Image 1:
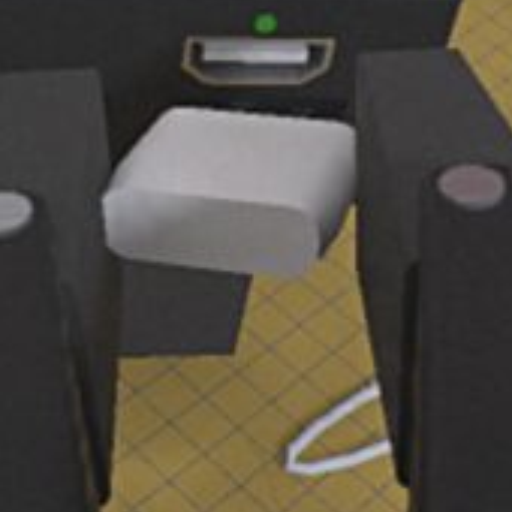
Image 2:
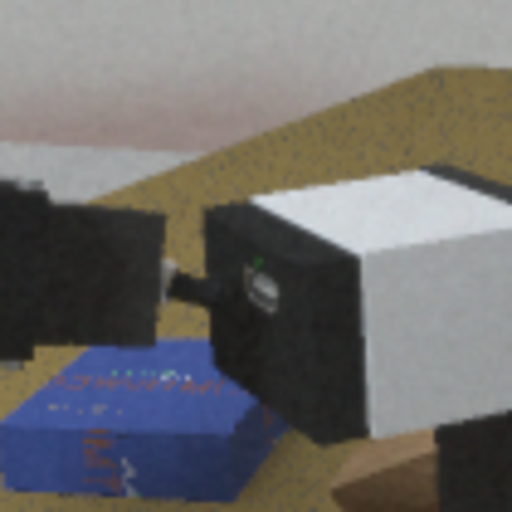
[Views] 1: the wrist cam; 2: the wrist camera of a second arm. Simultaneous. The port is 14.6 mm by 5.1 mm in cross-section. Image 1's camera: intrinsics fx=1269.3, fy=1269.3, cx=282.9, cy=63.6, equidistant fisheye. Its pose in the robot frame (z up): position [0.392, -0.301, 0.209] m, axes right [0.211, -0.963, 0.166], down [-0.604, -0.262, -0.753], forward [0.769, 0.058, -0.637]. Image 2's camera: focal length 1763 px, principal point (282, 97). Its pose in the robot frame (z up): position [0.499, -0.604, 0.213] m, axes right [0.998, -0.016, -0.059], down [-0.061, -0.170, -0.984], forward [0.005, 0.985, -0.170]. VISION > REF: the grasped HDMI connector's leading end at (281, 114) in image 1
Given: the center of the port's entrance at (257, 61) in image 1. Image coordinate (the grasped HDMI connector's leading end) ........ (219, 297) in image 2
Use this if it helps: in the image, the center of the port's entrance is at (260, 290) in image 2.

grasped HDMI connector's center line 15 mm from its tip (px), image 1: (244, 173)
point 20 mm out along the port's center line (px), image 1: (290, 200)
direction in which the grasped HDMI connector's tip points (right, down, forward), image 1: [0.22, -0.32, 0.92]
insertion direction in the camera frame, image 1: [-0.17, -0.66, 0.73]
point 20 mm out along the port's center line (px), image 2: (158, 308)
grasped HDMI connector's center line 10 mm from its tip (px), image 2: (166, 282)
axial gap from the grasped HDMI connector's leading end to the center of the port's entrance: 8.6 mm
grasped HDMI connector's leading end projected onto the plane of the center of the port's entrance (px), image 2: (263, 289)
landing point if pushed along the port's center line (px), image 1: (268, 58)

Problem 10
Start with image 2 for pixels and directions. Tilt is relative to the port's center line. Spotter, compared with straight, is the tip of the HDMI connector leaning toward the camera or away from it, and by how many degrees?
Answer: Toward the camera, 21°

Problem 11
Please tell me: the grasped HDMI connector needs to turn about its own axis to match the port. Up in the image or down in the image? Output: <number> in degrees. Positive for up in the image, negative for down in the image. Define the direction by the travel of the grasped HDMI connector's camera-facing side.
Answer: -10

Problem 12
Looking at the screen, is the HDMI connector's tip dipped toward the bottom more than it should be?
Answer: Yes

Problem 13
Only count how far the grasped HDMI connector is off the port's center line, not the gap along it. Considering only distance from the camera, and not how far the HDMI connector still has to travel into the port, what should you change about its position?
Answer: Move it farther from the camera
